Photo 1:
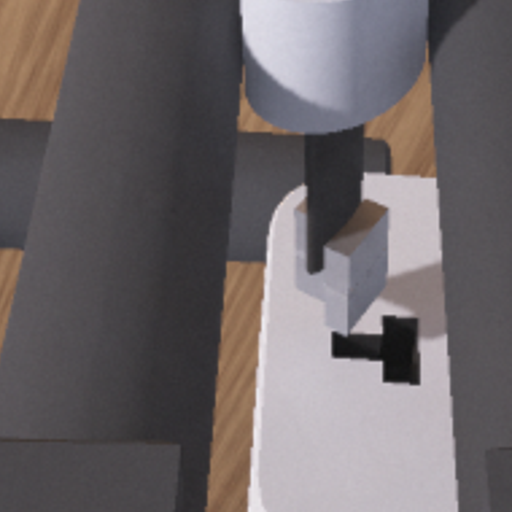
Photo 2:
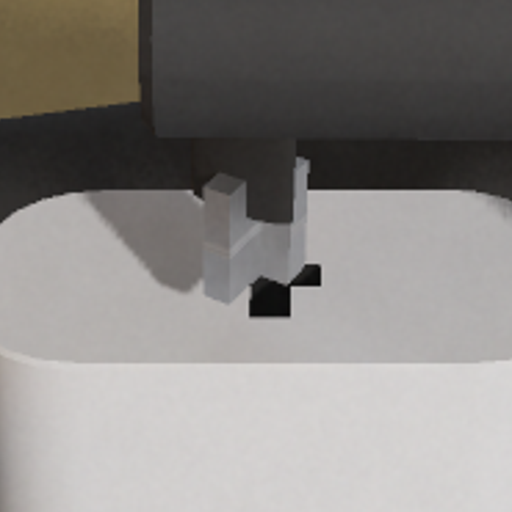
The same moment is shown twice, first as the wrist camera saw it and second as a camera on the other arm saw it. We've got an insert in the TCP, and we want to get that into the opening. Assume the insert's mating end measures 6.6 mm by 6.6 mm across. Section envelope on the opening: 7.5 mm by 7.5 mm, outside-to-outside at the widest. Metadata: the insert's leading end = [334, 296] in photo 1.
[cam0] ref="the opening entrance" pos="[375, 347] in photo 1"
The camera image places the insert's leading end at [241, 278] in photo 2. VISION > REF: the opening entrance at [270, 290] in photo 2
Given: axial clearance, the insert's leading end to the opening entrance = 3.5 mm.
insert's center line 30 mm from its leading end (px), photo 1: [336, 14]
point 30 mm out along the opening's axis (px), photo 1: [412, 67]
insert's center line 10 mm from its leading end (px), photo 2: [242, 158]
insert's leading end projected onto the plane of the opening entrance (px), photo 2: [241, 319]
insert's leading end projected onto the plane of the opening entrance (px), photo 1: [330, 325]

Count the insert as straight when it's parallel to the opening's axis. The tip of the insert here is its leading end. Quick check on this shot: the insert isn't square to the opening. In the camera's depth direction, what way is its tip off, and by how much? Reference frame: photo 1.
Away from the camera, 2°

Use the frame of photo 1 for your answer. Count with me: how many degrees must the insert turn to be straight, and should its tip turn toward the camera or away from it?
2 degrees, toward the camera.

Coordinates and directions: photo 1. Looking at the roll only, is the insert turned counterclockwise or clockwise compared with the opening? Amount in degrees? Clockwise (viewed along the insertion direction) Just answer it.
clockwise, 30°

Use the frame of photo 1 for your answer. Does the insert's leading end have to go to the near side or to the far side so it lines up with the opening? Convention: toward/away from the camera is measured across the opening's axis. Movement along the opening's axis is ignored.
near side

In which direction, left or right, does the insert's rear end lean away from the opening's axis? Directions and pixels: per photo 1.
left

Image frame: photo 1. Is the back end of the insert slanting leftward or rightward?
It slants leftward.

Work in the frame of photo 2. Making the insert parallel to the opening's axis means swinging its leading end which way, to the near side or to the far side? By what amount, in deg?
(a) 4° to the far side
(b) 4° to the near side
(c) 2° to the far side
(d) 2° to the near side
b

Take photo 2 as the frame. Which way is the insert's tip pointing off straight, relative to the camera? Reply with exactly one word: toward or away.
away

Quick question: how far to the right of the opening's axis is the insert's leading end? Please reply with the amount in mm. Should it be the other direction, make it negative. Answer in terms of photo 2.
-2.1
